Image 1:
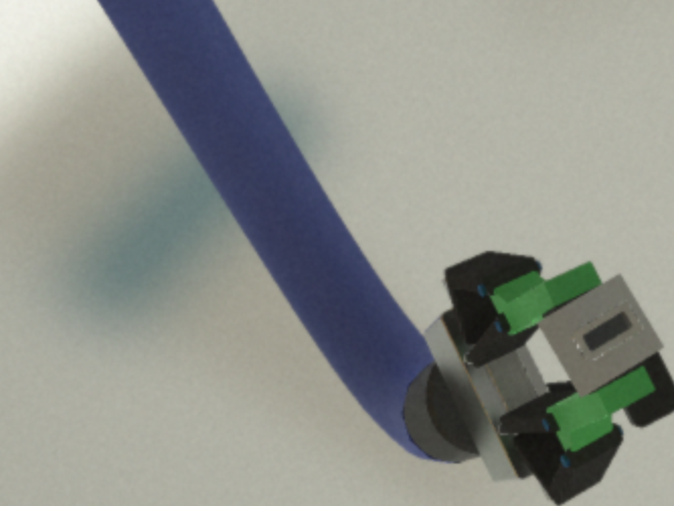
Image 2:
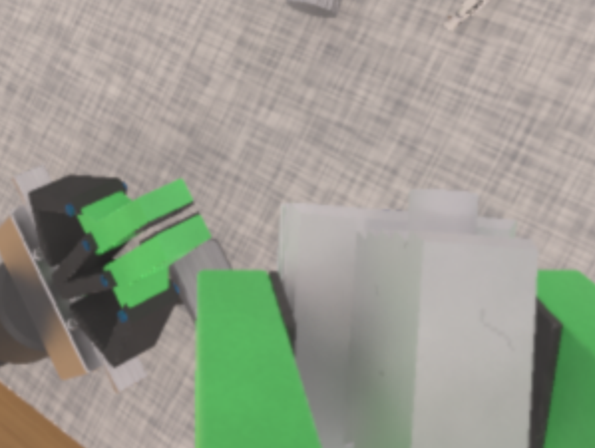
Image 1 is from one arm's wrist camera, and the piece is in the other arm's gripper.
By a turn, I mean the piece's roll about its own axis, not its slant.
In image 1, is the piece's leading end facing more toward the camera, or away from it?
Toward
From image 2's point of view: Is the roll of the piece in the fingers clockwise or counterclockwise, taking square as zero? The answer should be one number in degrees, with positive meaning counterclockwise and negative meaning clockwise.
-4
